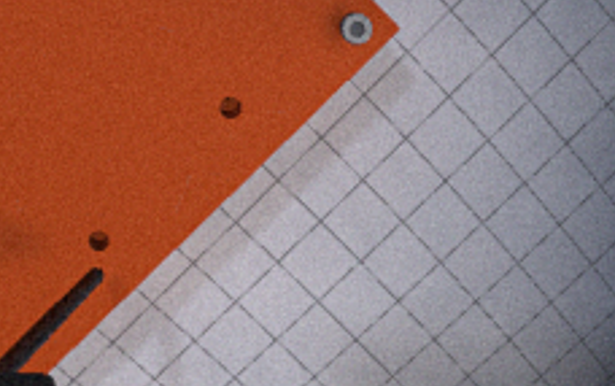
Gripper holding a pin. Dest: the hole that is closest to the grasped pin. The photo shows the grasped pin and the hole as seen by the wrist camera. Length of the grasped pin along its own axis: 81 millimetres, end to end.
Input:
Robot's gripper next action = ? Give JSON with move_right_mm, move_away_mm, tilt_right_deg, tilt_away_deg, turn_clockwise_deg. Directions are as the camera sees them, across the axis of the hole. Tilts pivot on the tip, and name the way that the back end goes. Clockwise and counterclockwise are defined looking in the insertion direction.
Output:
{"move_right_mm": -0.8, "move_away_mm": -2.3, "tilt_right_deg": 13, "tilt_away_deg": 5, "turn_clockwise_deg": 0}
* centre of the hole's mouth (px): [98, 241]
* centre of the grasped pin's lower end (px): [101, 269]
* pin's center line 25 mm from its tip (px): [61, 310]
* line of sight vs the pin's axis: 20°
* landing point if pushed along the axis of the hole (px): [102, 253]
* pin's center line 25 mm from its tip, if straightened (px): [97, 328]
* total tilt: 14°
